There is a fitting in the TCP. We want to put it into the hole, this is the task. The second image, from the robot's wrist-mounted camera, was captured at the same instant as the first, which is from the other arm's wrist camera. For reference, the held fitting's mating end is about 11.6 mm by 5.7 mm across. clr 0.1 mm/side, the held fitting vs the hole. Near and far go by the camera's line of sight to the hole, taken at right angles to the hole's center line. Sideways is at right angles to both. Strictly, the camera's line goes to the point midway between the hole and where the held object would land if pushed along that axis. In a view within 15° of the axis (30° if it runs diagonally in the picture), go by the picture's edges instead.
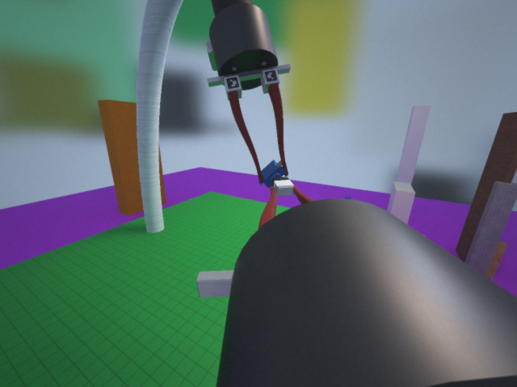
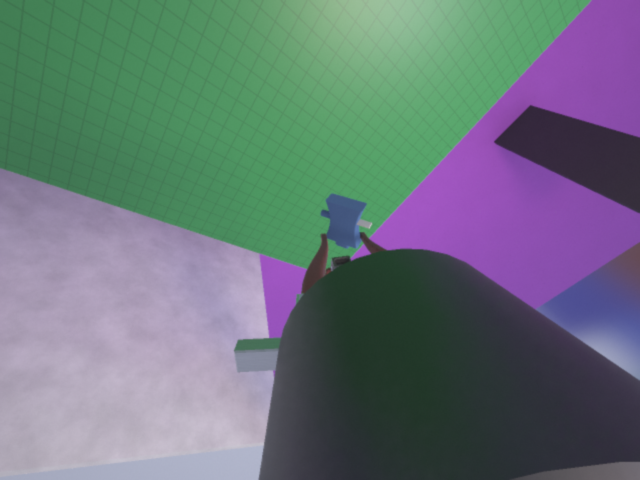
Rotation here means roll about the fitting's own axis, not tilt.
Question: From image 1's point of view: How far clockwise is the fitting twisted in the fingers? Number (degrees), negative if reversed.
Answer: -31

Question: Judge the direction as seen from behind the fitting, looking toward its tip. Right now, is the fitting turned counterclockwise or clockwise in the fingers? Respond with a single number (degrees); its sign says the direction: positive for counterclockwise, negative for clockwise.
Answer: -31

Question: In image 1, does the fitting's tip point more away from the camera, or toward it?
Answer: Toward

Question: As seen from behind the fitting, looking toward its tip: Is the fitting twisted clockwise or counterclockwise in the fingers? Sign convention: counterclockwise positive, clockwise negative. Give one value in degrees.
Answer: -31
